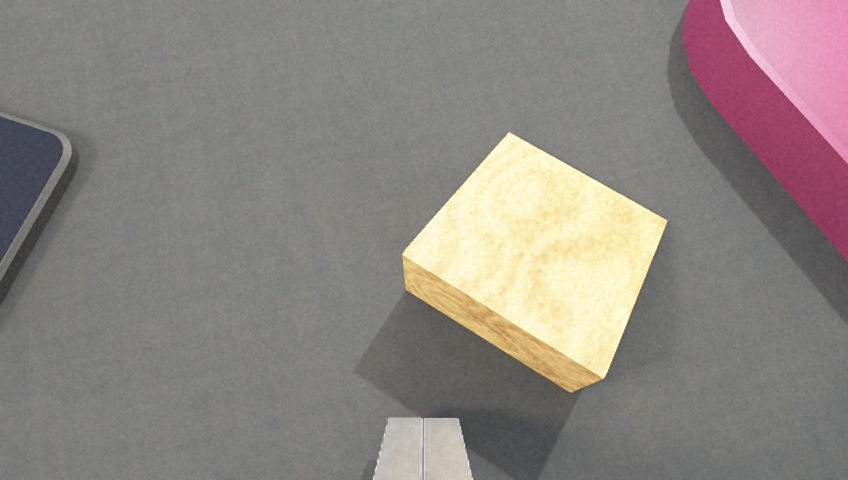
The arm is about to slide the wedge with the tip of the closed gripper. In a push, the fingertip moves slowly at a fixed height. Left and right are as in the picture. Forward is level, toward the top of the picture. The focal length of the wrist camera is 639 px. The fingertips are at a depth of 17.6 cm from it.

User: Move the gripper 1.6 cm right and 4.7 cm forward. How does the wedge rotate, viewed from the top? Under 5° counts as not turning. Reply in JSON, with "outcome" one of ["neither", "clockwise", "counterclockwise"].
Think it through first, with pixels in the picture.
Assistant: The push goes from (423, 441) to (477, 278).
In the picture, it goes mostly up.
The center of mass is at (529, 268).
The push's line passes left of the center of mass.
Pushing up, left of the center of mass, turns it clockwise.
Answer: {"outcome": "clockwise"}

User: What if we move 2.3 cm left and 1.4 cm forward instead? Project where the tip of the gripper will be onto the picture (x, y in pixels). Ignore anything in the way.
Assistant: (340, 388)
